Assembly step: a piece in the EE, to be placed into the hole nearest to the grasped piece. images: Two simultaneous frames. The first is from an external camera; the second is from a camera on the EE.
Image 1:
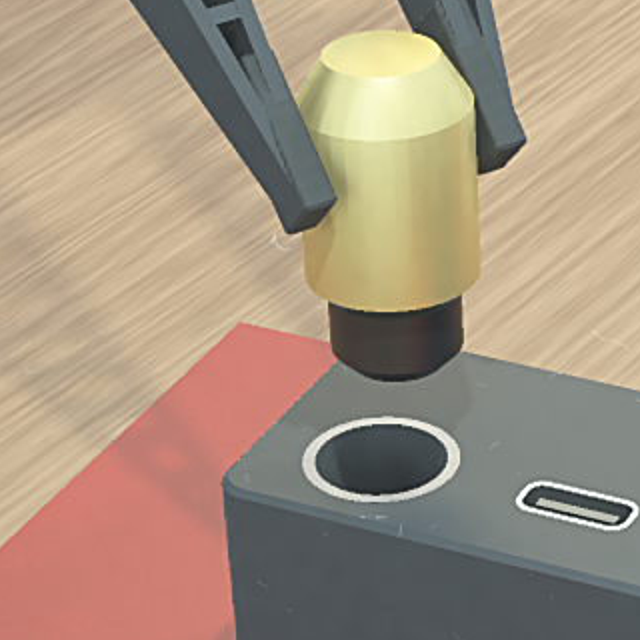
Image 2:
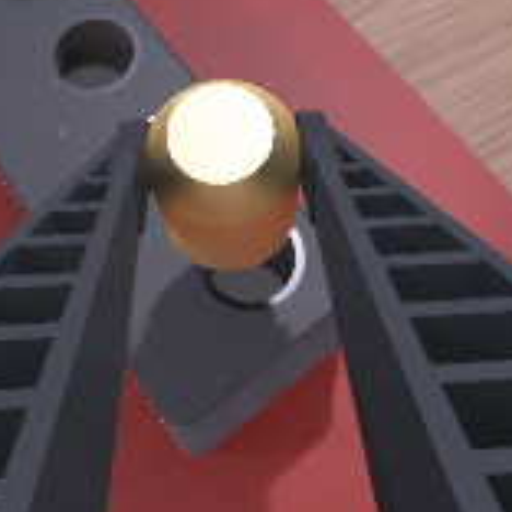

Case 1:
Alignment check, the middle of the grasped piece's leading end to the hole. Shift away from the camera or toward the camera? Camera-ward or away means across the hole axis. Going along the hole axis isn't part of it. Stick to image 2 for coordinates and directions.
Toward
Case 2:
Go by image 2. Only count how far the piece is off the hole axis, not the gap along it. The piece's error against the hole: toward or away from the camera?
Away
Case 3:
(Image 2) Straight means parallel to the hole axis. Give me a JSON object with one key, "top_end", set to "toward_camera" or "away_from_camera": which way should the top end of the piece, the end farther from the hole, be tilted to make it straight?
{"top_end": "away_from_camera"}
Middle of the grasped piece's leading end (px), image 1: (398, 359)
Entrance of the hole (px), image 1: (381, 459)
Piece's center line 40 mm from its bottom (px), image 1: (383, 96)
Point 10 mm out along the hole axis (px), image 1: (378, 399)
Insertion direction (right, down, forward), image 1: [-0.01, 0.82, 0.57]
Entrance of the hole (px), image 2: (250, 256)
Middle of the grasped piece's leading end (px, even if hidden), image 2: (233, 227)
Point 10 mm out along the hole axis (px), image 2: (249, 241)
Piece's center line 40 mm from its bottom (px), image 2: (222, 148)
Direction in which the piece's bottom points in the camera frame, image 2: [0.03, 0.46, 0.89]
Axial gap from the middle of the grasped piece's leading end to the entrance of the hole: 15.9 mm
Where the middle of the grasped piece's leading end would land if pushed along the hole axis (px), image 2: (235, 253)
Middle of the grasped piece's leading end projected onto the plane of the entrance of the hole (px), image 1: (403, 455)
